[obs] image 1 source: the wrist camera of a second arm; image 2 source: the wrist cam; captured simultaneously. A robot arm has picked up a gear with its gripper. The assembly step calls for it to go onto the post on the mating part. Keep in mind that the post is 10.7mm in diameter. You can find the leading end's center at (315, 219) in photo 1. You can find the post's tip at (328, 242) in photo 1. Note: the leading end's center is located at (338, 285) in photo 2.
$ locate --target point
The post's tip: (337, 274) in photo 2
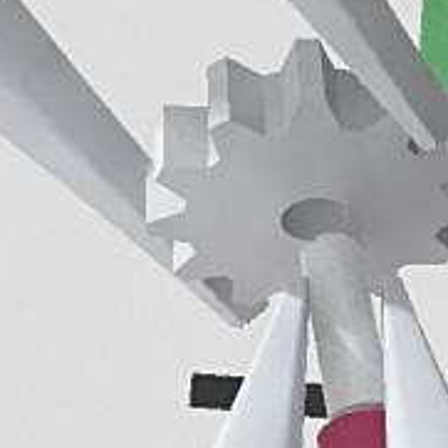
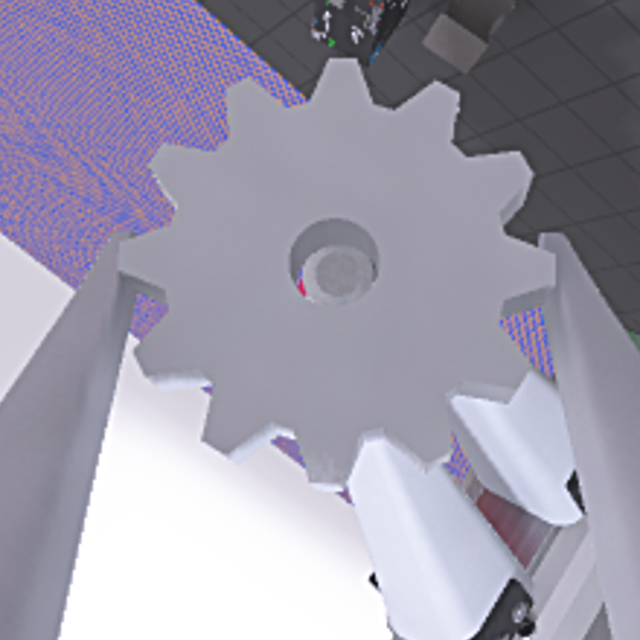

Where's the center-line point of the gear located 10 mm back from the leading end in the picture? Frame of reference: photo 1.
(311, 176)
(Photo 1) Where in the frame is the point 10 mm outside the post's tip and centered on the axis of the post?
(320, 195)
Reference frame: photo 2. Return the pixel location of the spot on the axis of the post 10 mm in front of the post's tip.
(336, 265)
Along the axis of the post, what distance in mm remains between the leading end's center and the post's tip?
4 mm
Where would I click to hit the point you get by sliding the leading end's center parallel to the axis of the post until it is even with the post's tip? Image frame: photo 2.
(338, 289)
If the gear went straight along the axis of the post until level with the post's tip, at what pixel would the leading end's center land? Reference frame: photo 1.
(318, 240)
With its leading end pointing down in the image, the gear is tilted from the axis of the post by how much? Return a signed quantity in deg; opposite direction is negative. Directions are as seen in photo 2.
7
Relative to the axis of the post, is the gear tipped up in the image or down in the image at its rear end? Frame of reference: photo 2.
up
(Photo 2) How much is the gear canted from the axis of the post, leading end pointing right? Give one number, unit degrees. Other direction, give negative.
2
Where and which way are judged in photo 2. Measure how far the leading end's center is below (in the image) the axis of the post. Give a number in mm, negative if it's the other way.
2
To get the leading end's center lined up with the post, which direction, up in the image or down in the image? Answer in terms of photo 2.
up
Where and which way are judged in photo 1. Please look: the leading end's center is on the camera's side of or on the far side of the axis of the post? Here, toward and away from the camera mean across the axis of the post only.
camera's side
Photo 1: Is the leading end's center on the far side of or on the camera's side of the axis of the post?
camera's side
